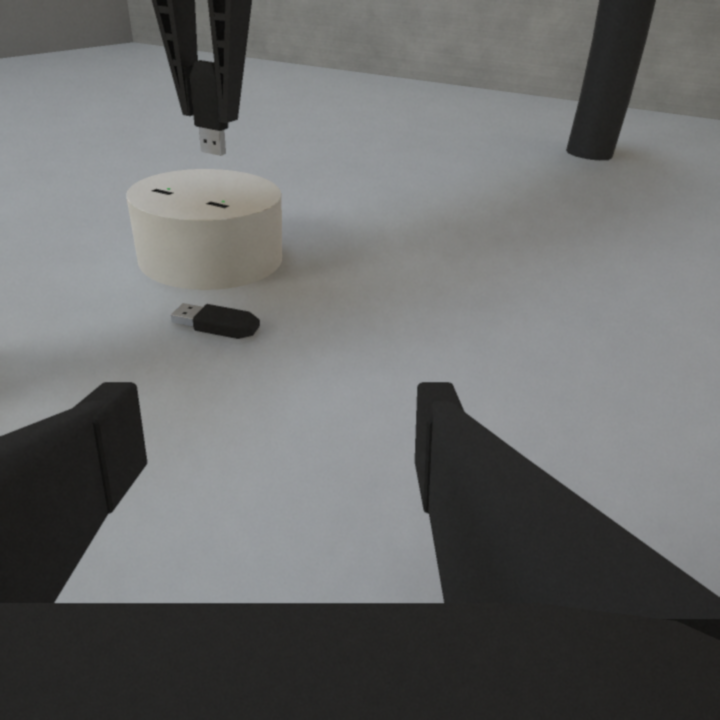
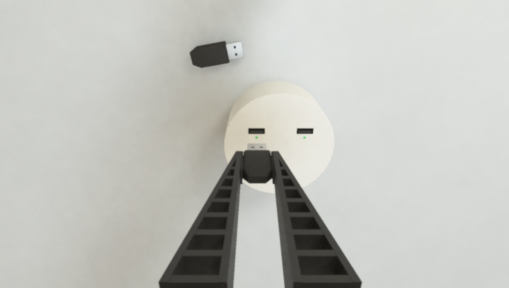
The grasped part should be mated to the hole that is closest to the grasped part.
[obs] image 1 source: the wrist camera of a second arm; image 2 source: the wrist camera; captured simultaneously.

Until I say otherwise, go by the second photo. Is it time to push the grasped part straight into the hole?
Yes. It's lined up and straight, so slide it straight in.

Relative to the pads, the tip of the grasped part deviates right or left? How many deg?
0 deg
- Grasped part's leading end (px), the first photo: (213, 153)
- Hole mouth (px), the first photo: (217, 204)
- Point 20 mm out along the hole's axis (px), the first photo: (214, 165)
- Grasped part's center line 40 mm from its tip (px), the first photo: (206, 62)
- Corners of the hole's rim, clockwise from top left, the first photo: (205, 203), (210, 201), (230, 205), (224, 208)
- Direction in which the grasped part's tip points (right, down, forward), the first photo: [-0.07, 0.81, 0.58]
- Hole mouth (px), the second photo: (256, 131)
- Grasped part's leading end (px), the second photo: (256, 146)
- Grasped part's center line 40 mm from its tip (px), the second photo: (257, 179)
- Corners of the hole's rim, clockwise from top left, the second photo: (248, 127), (265, 127), (265, 133), (248, 134)
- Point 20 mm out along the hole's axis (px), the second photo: (256, 142)
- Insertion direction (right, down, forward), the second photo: [0.00, -0.42, 0.91]
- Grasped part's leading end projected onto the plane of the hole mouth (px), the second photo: (256, 130)
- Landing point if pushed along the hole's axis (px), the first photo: (217, 204)

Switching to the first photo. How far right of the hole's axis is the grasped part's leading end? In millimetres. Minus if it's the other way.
0.0

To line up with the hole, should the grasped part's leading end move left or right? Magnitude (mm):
0.0 mm
